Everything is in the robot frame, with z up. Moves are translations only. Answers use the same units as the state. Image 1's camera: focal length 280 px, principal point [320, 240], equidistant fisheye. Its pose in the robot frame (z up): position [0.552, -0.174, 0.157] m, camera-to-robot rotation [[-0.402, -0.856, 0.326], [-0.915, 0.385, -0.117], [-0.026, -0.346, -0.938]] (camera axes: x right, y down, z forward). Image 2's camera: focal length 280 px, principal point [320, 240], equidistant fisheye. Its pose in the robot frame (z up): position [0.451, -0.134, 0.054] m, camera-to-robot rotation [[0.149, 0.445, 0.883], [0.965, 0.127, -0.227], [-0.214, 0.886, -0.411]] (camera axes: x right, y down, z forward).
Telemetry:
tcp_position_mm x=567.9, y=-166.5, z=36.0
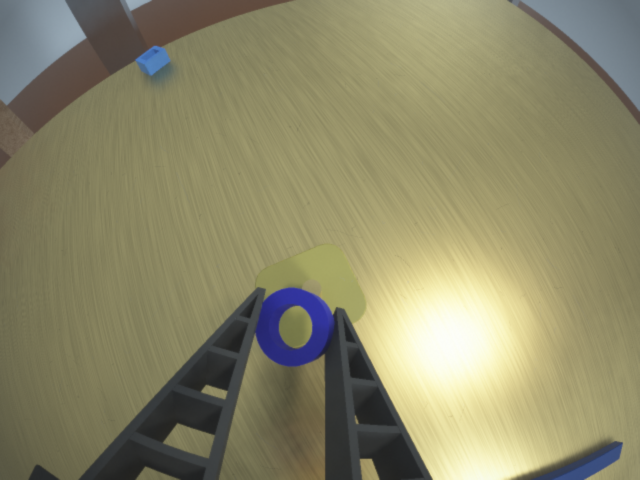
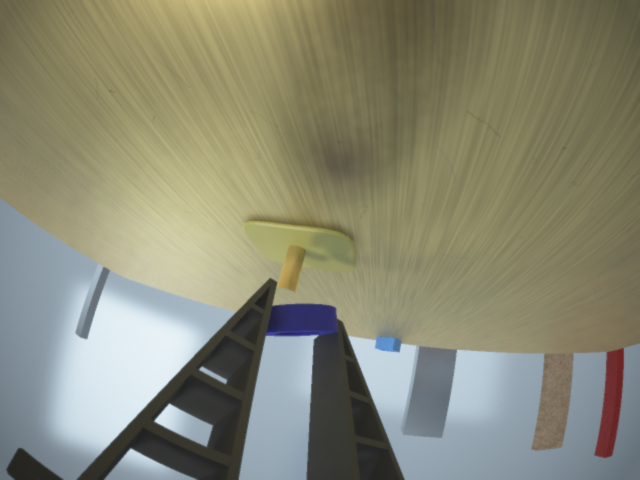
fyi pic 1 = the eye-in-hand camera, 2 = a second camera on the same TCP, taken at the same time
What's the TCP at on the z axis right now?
36.0

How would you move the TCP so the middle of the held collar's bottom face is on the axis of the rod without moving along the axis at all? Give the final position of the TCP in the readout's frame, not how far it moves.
x=583.3, y=-178.6, z=36.0

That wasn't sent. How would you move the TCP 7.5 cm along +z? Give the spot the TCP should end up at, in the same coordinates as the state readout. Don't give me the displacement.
x=567.9, y=-166.5, z=111.0
